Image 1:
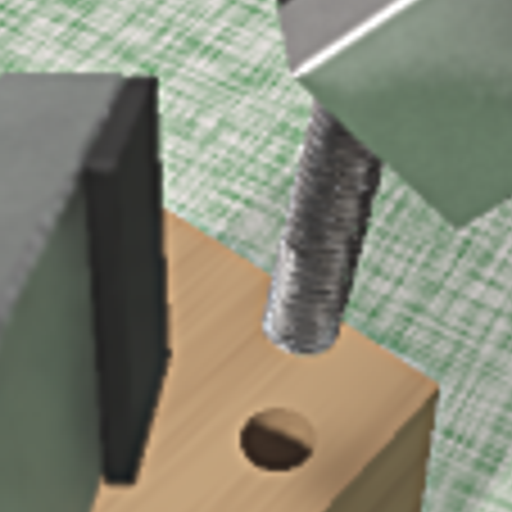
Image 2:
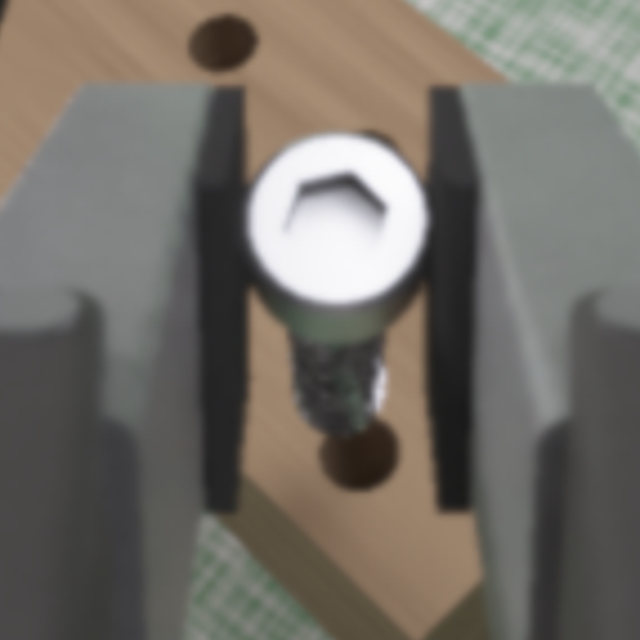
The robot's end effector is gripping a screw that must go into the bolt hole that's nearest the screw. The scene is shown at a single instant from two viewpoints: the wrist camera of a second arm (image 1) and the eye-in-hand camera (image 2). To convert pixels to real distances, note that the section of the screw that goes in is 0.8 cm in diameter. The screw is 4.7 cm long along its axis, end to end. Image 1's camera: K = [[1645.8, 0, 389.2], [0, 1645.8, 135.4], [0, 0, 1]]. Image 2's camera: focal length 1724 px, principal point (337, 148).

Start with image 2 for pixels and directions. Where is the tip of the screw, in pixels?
(337, 394)

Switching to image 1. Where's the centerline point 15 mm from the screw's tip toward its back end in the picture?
(328, 216)

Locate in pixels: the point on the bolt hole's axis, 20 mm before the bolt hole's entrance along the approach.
(282, 323)

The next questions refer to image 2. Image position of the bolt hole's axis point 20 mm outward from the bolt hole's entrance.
(335, 370)

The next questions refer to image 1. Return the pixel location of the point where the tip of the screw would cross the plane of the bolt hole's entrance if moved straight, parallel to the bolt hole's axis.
(294, 438)

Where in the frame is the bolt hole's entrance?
(277, 439)

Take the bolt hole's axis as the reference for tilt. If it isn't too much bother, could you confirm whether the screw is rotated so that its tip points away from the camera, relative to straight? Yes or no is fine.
No

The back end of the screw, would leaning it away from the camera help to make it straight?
No

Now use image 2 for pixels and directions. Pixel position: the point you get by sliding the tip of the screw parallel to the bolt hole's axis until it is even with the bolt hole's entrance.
(359, 470)

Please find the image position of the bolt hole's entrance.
(359, 452)

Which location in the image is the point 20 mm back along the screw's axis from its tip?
(337, 333)

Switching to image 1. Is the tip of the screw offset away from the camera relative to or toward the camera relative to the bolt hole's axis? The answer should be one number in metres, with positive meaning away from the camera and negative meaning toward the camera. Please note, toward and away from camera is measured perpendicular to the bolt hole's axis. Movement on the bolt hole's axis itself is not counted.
0.000

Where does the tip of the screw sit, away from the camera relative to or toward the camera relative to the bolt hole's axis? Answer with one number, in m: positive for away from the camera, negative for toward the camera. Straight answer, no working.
0.000

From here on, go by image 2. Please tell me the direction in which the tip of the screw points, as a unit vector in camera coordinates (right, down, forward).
[0.00, 0.37, 0.93]

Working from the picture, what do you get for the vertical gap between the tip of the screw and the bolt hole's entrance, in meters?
0.019

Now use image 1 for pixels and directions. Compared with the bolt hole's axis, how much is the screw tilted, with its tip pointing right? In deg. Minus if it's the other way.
-8

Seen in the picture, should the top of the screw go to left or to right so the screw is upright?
left

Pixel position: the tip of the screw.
(299, 330)

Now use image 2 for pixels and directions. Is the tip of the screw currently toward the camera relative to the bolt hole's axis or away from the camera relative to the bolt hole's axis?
toward

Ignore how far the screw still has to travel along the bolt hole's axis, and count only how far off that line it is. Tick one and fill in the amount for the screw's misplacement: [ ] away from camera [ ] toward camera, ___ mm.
Toward camera, 2 mm

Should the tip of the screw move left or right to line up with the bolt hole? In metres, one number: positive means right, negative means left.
0.001
